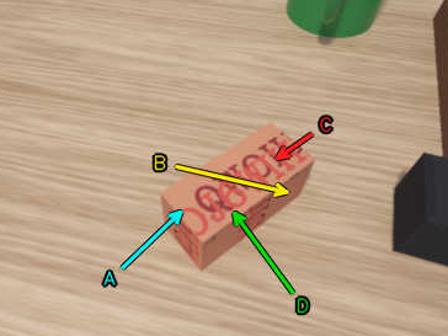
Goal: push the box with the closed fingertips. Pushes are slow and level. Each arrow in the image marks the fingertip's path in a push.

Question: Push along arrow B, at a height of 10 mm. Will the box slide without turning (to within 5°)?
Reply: No.
